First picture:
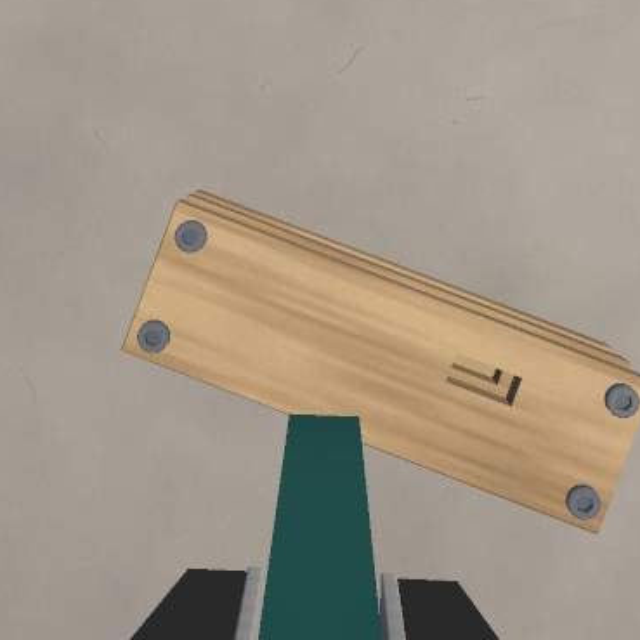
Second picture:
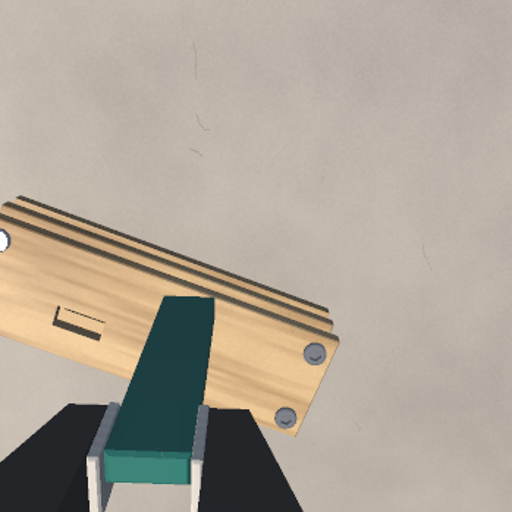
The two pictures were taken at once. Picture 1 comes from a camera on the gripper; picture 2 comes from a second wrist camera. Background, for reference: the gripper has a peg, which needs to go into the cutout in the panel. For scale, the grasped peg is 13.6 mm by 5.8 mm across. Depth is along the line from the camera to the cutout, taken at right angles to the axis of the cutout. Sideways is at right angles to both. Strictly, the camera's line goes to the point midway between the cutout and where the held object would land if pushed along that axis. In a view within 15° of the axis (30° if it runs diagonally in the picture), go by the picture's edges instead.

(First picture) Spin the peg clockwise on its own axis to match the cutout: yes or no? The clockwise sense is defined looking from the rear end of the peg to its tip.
Yes

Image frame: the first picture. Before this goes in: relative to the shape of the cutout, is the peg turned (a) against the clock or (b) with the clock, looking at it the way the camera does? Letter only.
a

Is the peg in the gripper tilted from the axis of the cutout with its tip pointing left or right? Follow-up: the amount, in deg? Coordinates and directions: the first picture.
0°
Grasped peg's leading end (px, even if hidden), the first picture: [323, 428]
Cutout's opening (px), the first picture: [483, 379]
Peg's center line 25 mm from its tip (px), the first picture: [322, 483]
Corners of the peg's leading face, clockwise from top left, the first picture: [293, 416], [355, 418], [354, 441], [292, 438]
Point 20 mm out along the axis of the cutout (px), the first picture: [504, 413]
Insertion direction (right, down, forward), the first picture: [0.04, 0.00, 1.00]
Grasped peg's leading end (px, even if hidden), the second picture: [189, 305]
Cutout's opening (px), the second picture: [78, 323]
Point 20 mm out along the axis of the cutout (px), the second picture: [60, 349]
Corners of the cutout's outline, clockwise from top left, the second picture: [57, 305], [105, 322], [99, 341], [51, 325]
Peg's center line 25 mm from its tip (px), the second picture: [181, 339]
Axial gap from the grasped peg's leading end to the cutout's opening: 0.007 m
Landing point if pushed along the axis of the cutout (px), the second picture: [191, 298]
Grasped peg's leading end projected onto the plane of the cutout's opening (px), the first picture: [324, 416]

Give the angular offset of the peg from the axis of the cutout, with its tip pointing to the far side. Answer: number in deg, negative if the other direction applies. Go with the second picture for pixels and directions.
0

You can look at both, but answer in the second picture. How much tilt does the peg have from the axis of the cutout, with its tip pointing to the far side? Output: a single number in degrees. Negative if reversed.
0
